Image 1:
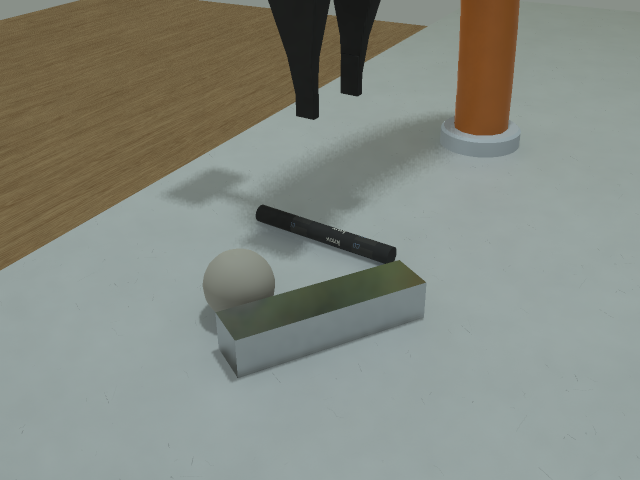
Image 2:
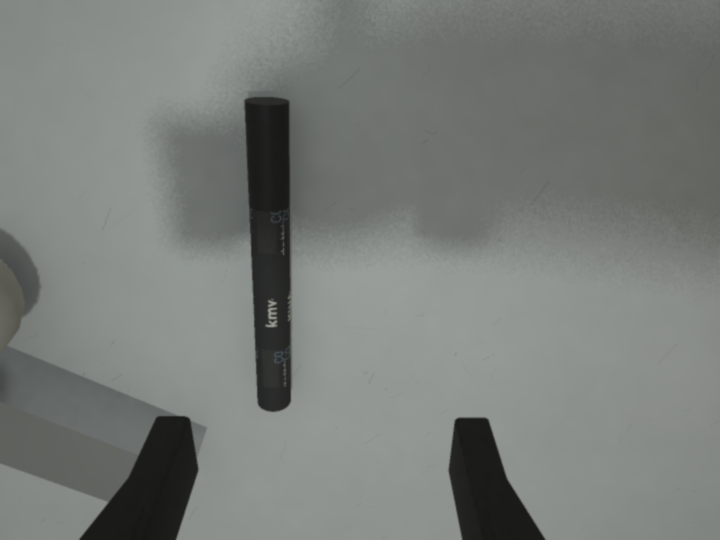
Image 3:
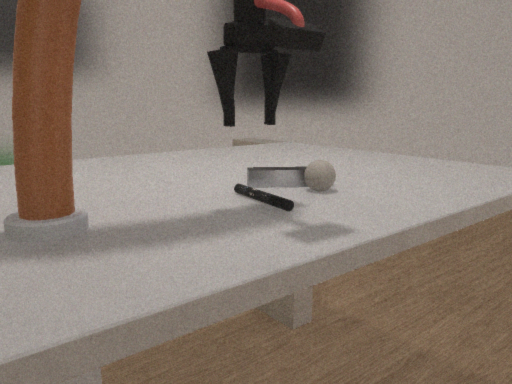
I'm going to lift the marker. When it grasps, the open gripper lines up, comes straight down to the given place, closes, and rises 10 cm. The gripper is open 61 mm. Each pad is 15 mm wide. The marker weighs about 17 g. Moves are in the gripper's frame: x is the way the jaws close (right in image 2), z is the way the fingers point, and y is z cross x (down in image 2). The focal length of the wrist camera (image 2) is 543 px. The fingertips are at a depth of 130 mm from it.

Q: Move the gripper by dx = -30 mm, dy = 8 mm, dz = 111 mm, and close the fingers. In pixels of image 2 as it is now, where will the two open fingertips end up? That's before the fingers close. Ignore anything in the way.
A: [195, 263] and [338, 264]

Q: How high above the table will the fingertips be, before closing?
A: 5 mm

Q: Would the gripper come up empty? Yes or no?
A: No

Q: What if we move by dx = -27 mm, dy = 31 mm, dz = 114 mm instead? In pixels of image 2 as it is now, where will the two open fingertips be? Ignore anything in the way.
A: [209, 307] and [345, 308]

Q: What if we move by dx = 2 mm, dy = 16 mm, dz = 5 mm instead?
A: [215, 474] and [449, 475]

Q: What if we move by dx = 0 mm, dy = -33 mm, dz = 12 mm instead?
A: [191, 298] and [456, 300]

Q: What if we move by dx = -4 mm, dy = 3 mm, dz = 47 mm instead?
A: [223, 341] and [415, 342]

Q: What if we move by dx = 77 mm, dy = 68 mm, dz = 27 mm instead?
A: [465, 533] and [643, 534]

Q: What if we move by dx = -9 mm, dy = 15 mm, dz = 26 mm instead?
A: [194, 414] and [402, 415]
